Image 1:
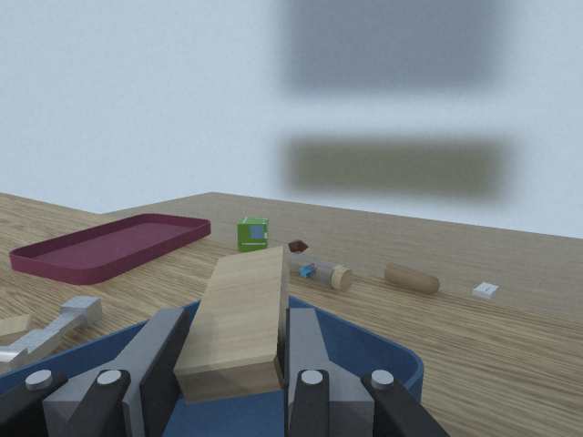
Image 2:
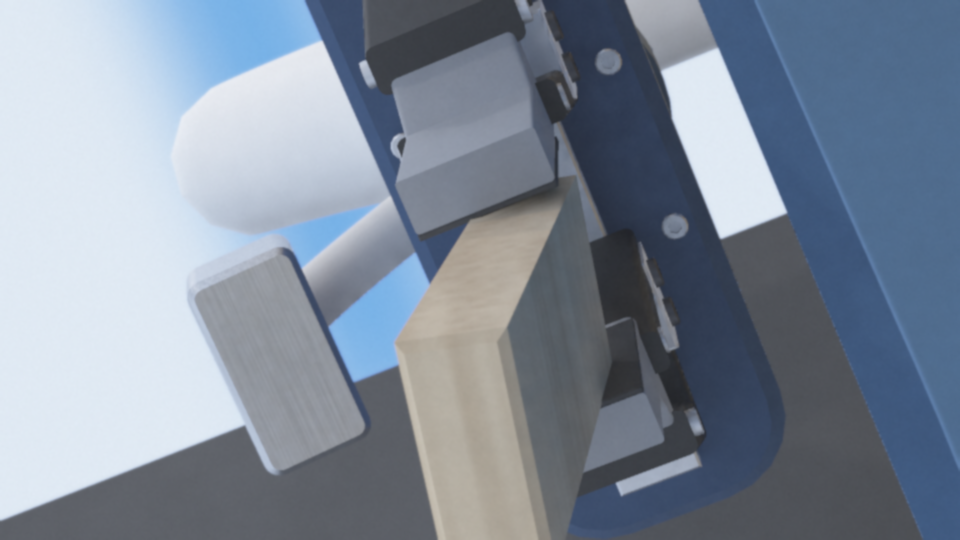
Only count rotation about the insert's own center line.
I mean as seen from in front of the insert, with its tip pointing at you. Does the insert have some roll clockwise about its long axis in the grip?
yes

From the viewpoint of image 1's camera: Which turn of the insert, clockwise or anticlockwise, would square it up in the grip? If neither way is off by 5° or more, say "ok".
clockwise

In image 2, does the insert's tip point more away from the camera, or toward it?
toward

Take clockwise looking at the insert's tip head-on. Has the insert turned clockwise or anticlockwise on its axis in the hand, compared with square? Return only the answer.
clockwise
